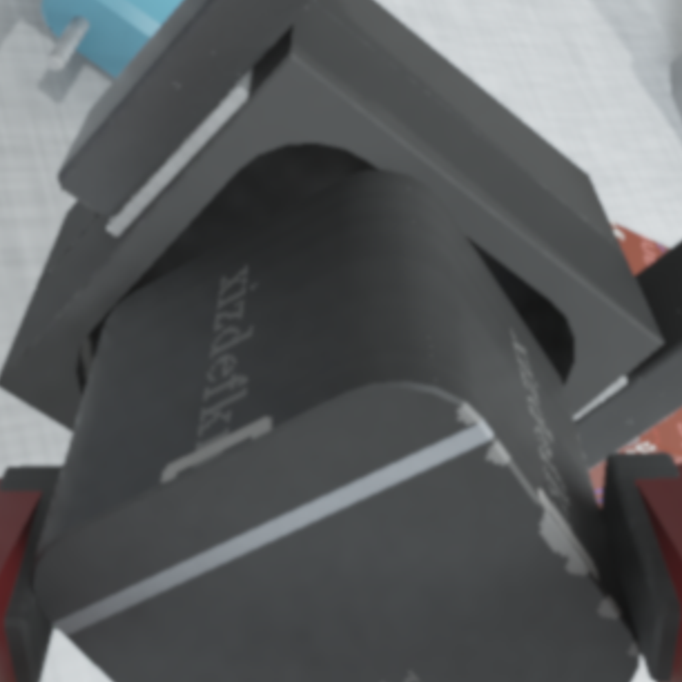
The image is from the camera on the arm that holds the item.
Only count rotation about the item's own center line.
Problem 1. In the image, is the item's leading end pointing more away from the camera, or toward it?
away
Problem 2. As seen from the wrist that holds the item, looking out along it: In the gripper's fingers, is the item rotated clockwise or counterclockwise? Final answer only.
counterclockwise
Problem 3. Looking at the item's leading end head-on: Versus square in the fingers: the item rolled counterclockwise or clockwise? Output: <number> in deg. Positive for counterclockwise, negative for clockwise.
-31
